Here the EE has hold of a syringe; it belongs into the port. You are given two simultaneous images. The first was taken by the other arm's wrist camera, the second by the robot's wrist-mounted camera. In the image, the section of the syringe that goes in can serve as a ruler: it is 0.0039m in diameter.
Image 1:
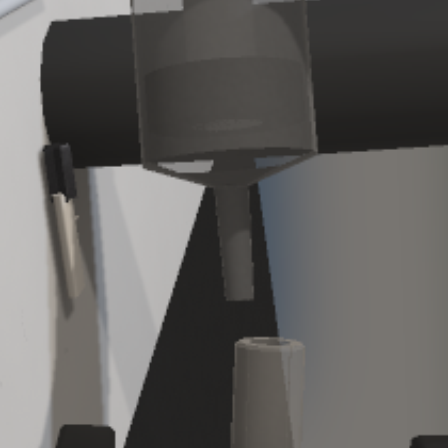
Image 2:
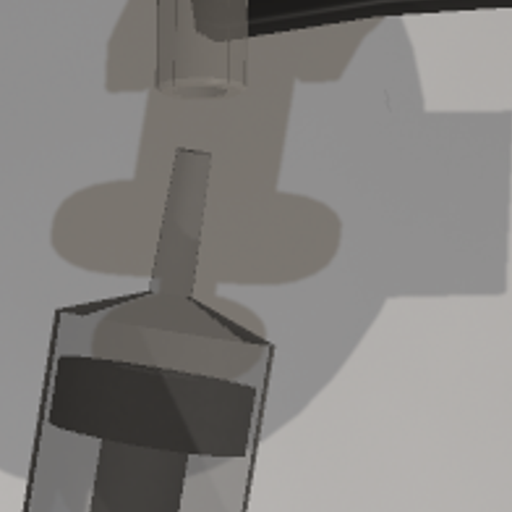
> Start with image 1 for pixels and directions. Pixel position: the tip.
[239, 300]
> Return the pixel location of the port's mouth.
[270, 342]
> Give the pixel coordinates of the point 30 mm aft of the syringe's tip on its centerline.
[220, 37]
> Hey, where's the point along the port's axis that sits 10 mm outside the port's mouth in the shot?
[273, 253]
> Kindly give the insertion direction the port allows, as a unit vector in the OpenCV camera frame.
[-0.03, 1.00, 0.08]
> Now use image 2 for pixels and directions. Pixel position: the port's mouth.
[200, 92]
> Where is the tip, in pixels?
[194, 151]
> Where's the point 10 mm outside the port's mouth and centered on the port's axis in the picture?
[199, 206]
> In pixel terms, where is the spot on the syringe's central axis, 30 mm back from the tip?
[139, 482]
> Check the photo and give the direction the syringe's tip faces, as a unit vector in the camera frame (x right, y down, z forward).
[0.16, -0.98, -0.07]
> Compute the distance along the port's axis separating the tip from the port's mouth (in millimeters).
5 mm
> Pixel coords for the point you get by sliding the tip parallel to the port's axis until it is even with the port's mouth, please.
[195, 100]
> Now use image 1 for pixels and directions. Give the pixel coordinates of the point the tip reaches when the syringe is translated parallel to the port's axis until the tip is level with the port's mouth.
[238, 340]
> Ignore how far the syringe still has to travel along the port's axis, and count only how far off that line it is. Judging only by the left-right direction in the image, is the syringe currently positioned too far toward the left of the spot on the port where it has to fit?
Yes
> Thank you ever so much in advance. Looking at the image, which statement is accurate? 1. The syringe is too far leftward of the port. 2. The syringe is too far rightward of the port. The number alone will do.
1
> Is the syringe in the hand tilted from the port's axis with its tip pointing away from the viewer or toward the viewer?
Toward
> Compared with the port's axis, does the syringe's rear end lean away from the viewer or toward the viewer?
Away
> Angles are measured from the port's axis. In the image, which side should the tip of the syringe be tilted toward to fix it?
Left
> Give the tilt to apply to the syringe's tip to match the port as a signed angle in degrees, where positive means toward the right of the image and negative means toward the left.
-7°
